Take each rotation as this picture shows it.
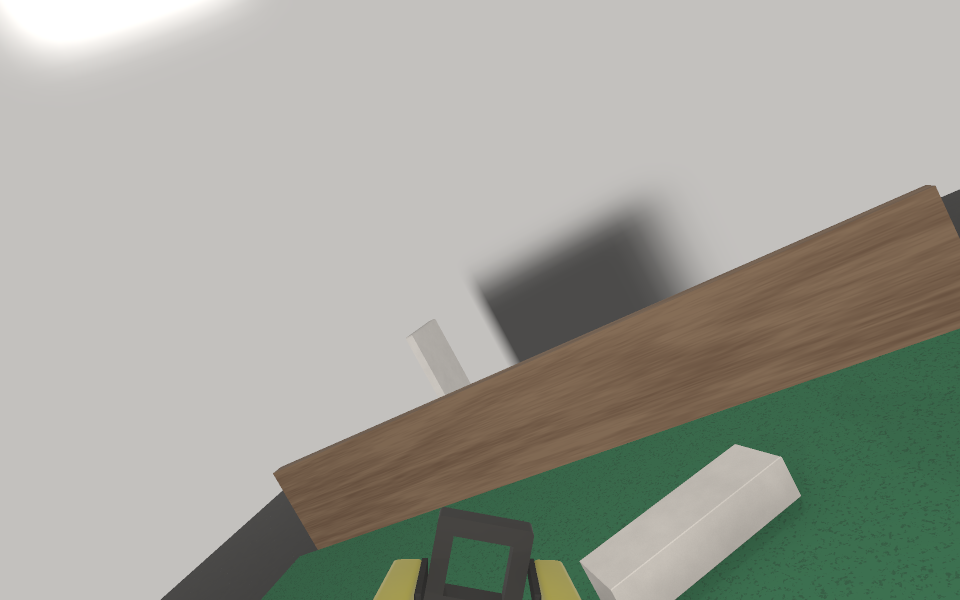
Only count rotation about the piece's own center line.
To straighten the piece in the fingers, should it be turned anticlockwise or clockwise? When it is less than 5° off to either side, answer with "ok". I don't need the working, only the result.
Anticlockwise
